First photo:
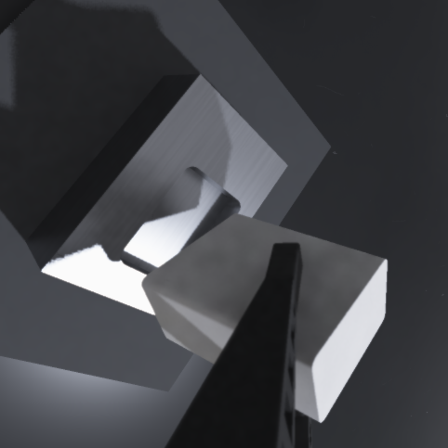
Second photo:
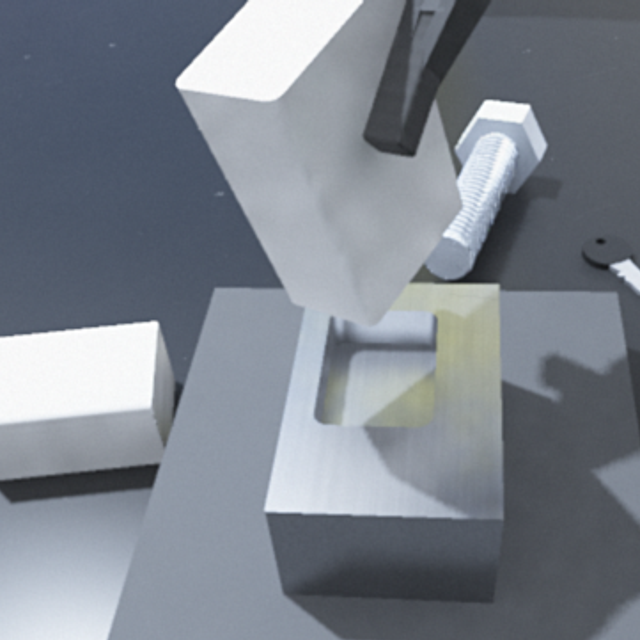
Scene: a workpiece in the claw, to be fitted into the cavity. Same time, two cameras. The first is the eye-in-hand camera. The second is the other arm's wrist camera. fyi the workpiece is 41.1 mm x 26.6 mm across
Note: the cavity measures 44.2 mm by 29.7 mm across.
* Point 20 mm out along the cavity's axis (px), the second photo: (375, 301)
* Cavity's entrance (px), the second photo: (378, 365)
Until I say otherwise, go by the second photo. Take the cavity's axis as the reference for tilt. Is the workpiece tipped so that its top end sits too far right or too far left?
left
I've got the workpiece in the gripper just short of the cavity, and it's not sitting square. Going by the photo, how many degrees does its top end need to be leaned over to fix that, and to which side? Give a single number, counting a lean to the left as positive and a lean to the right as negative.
-15°
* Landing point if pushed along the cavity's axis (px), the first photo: (172, 249)
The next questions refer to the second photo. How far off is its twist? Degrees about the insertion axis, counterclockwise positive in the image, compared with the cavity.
-31
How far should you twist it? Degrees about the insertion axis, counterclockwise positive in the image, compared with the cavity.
+31
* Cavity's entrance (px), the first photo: (186, 229)
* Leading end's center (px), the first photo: (204, 272)
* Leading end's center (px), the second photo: (377, 252)
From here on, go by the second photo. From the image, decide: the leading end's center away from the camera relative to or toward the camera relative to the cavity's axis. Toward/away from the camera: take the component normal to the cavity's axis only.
Away
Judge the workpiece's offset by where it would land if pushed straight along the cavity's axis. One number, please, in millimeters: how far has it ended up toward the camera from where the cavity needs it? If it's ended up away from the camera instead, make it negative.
-9.1 mm
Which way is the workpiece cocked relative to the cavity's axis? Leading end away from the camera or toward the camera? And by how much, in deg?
7 deg away
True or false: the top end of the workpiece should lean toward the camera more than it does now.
False
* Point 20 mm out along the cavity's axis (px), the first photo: (210, 244)
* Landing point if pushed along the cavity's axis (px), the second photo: (381, 341)
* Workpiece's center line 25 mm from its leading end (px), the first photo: (262, 296)
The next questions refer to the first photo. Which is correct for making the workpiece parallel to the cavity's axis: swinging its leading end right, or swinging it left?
Right
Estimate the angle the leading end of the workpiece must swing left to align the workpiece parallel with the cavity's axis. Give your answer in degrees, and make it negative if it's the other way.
-16
